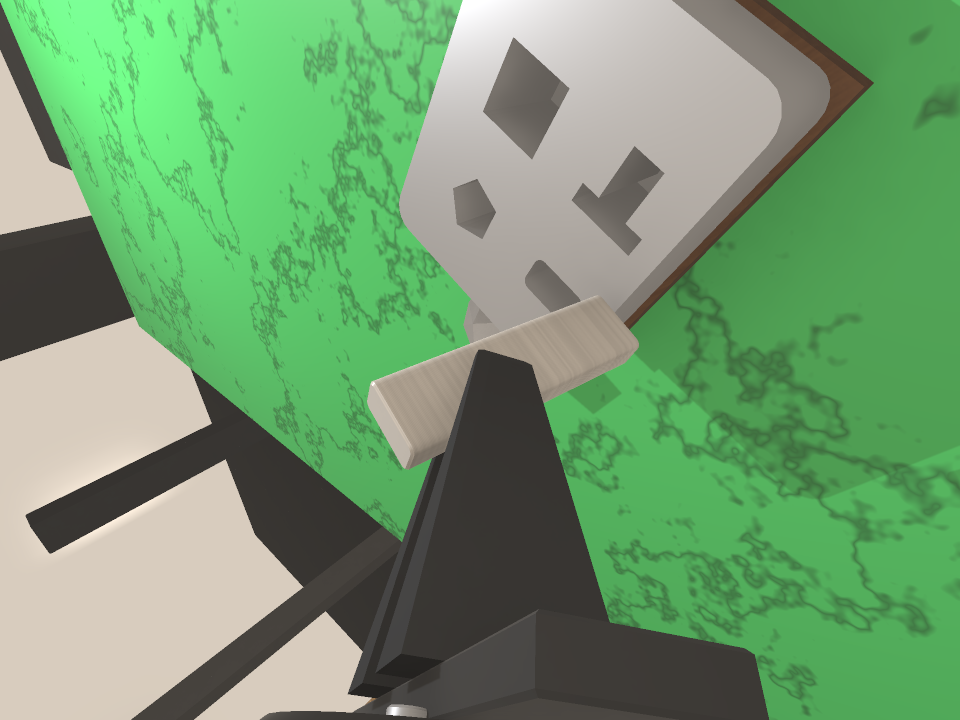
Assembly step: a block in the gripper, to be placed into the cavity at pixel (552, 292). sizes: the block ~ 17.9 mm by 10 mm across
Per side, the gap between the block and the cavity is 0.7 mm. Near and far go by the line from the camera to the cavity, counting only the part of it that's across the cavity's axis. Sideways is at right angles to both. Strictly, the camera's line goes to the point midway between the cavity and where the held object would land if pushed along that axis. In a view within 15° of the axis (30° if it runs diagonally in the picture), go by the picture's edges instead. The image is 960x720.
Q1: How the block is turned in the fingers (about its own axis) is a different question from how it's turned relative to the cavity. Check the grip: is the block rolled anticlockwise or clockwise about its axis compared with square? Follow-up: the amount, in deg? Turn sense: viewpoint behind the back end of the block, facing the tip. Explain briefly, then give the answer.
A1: Across its tip, its midline runs from (591,305) to (631,353)
Square in the fingers, that would run from (591,305) to (631,353)
So it's rolled about 0°
Final answer: 0 deg

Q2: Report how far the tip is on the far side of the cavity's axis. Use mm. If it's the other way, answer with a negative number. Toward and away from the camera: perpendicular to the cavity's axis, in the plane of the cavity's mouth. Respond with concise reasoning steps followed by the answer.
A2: Tip at (611,328), cavity at (552,292)
Gap along the axis ≈ 6.9 mm
Pushed straight in, it lands at (624,319)
Its miss has a component of 46.5 px nearer to the camera
Scale that way ≈ 2.82 px/mm
Offset = 46.5 / 2.82 = 16.5 mm
Final answer: -16.5

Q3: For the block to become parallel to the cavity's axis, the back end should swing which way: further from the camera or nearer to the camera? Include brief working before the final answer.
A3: Tip at (611,328)
50 mm back along its center line: (452,398)
If it were straight, that would be at (483,420)
The difference has a component of 18.6 px further from the camera
At about 2.7 px/mm, that's 18.6 / 2.7 = 6.9 mm
Its back end leans asin(6.9 / 50) = 8° that way, so its tip points nearer to the camera
Final answer: Nearer

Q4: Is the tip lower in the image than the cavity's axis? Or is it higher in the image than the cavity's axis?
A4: Lower

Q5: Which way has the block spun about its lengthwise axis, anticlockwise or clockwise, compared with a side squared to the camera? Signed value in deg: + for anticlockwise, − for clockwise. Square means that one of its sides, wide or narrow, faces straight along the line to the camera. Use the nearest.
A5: 21
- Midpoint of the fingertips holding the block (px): (493,374)
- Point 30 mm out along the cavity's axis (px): (484,330)
